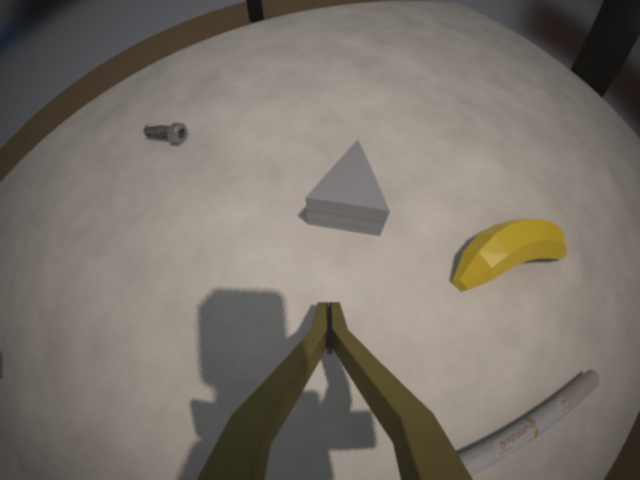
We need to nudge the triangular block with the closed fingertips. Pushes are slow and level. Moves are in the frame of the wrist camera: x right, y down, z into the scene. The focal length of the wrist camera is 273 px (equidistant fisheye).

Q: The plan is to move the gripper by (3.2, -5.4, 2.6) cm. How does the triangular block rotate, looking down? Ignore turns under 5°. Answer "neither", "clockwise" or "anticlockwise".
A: anticlockwise
